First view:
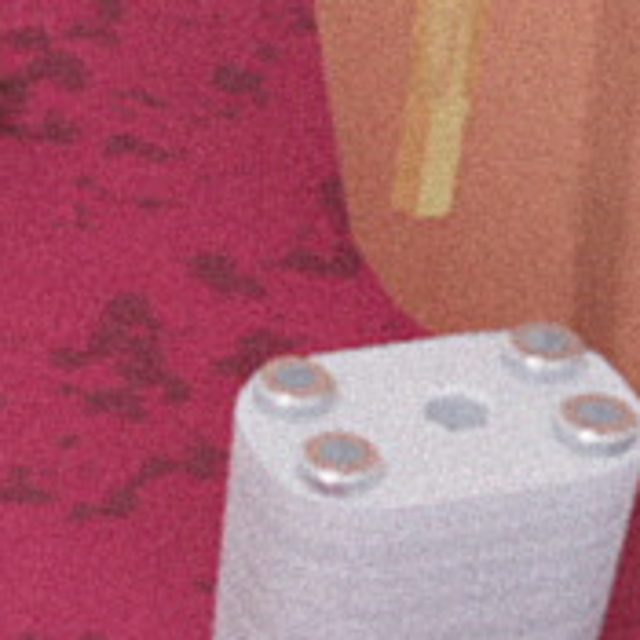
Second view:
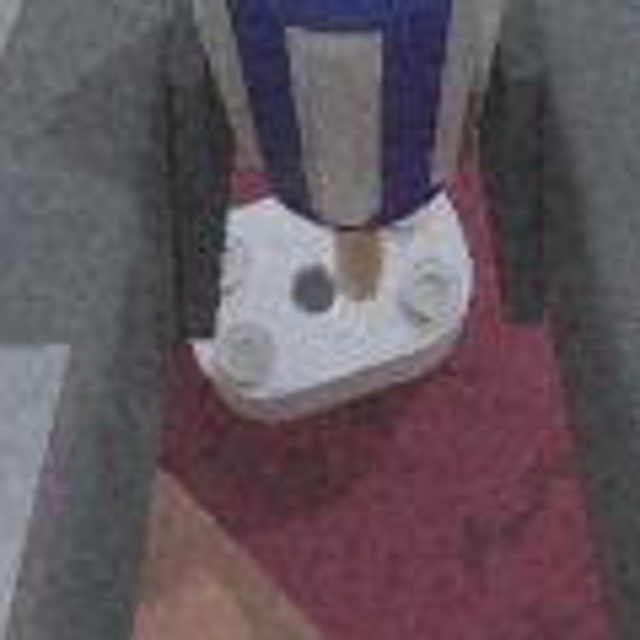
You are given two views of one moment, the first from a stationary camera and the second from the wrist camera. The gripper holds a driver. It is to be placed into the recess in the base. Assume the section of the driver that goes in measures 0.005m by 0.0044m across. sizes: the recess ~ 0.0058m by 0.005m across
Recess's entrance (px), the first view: (458, 407)
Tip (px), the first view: (420, 204)
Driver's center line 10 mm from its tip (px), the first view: (439, 84)
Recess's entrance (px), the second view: (313, 290)
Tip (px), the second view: (359, 280)
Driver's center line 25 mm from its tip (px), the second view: (358, 236)
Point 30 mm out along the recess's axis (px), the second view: (305, 242)
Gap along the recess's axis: 17.5 mm
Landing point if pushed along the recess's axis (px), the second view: (360, 305)
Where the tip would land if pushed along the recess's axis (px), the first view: (390, 392)
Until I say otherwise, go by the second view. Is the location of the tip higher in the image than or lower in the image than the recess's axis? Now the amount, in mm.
Lower, 1.7 mm
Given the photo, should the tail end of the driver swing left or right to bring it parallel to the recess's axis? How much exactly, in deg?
0°
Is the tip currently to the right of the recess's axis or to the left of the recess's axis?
Right
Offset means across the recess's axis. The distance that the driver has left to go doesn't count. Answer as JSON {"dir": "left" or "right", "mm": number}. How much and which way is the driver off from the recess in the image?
{"dir": "right", "mm": 5.4}
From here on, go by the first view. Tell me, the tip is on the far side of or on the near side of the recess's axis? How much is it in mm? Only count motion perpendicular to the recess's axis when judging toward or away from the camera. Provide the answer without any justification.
Far side, 0.8 mm
